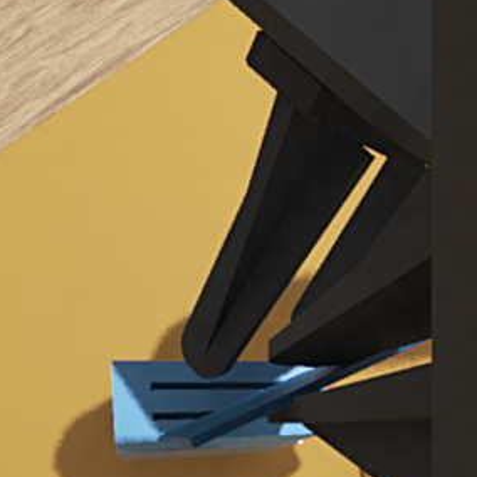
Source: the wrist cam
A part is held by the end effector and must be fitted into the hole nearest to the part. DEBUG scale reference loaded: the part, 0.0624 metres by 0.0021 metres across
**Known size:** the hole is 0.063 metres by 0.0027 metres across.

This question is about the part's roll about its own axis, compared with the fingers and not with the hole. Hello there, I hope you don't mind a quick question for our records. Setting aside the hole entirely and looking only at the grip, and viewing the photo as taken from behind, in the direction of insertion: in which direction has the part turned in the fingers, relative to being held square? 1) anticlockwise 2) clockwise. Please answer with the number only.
1
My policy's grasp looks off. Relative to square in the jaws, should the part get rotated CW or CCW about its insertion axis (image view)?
CW
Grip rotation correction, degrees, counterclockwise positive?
-25°
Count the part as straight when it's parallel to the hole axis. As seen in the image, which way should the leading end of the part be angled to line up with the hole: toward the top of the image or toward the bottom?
bottom
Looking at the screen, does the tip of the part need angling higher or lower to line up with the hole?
Lower
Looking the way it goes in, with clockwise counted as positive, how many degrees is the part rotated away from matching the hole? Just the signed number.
-22
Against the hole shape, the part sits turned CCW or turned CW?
CCW
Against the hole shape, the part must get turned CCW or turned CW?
CW
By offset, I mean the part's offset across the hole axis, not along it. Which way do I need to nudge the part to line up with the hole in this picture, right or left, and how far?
Right, 1.2 mm
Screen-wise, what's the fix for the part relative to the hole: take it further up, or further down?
Take it further down on the screen.
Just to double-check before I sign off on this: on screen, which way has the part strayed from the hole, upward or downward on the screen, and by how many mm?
Upward, 3.1 mm
